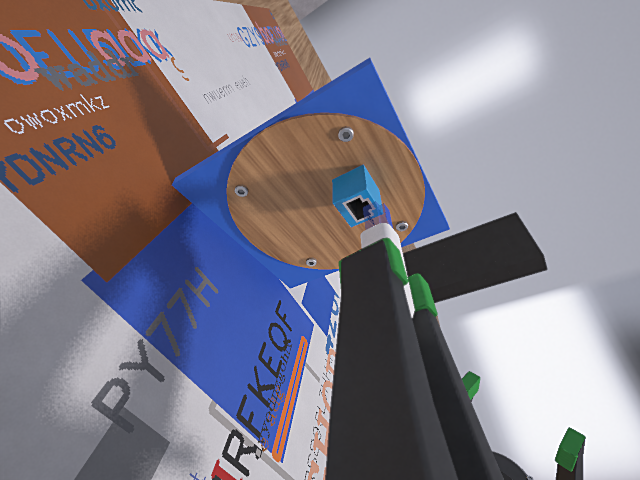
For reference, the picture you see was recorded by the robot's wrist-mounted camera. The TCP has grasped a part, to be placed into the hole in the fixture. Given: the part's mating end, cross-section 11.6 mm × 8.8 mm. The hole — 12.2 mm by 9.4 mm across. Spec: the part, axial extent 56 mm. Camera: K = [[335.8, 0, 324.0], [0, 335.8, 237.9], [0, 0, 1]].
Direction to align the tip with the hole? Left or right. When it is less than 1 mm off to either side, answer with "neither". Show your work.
Tip at (375, 211), hole at (358, 209)
Gap along the axis ≈ 6.9 mm
Pushed straight in, it lands at (374, 201)
Its miss has a component of 16.5 px right
Scale that way ≈ 2.15 px/mm
Offset = 16.5 / 2.15 = 7.7 mm
Answer: Left
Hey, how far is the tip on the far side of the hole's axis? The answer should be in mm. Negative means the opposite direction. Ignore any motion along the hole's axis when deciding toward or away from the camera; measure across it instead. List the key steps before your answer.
Tip at (375, 211), hole at (358, 209)
Gap along the axis ≈ 6.9 mm
Pushed straight in, it lands at (374, 201)
Its miss has a component of 5.1 px to the near side
Scale that way ≈ 1.62 px/mm
Offset = 5.1 / 1.62 = 3.1 mm
Answer: -3.1
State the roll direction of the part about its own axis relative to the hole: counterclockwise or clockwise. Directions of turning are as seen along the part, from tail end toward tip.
Counterclockwise
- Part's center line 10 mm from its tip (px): (378, 227)
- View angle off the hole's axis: 41°
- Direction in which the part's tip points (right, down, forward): [0.00, -0.73, 0.68]
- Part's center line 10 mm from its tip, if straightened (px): (378, 227)
